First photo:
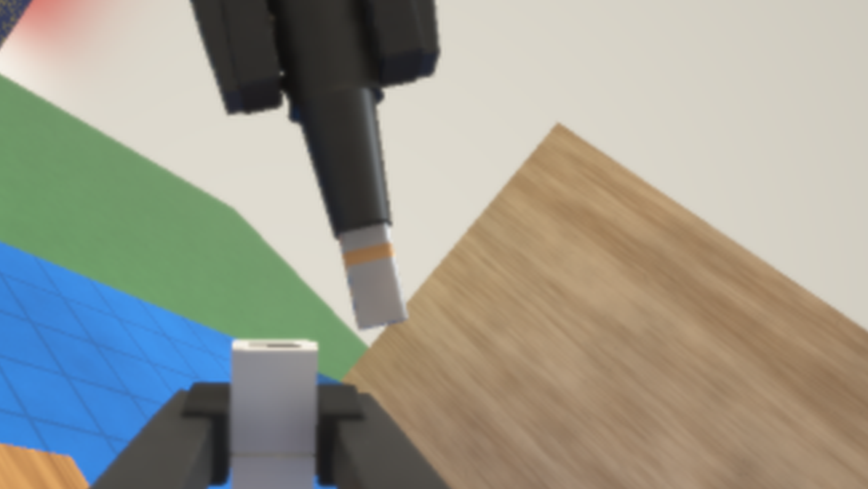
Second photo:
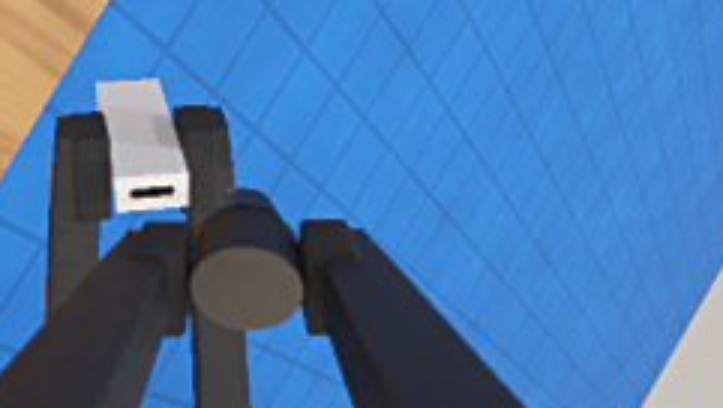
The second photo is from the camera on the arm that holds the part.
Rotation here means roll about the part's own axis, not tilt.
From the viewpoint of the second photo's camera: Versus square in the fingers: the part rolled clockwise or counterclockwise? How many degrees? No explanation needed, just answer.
Clockwise, 8°

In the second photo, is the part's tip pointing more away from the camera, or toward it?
Away
